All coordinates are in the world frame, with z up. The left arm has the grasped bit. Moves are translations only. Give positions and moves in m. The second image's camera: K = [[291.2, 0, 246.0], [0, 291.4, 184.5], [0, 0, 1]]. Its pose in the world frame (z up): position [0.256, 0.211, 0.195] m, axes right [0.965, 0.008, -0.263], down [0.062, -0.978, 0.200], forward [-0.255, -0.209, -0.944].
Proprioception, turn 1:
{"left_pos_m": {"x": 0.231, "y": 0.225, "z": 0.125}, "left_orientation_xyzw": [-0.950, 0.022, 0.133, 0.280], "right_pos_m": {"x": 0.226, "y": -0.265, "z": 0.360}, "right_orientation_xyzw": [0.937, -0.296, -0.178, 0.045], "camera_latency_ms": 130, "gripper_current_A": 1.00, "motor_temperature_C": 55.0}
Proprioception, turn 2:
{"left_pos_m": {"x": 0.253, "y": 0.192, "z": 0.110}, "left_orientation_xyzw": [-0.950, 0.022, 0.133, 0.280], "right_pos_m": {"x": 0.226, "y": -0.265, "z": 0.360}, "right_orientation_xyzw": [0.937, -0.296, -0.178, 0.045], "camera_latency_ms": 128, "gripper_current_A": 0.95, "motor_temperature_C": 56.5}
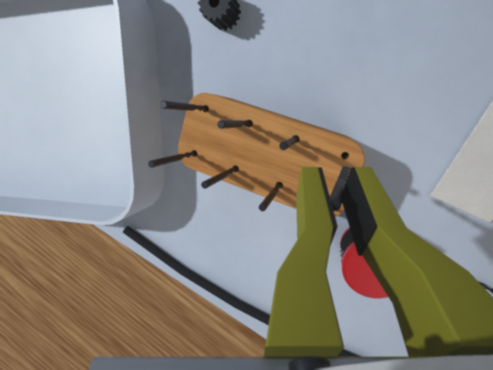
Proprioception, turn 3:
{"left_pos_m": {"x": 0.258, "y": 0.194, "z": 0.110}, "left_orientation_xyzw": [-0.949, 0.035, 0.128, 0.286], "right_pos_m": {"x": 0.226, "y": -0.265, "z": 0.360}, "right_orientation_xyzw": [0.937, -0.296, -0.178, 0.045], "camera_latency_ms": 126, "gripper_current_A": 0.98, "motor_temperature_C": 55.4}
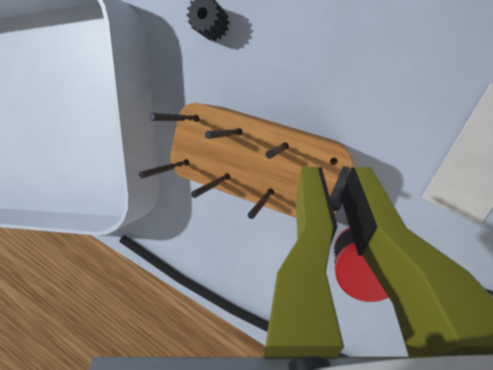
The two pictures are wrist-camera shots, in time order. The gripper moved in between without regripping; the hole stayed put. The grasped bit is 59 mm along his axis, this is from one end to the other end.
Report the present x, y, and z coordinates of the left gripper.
{"x": 0.258, "y": 0.194, "z": 0.110}
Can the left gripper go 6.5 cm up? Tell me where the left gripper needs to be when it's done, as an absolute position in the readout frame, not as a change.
{"x": 0.258, "y": 0.194, "z": 0.175}
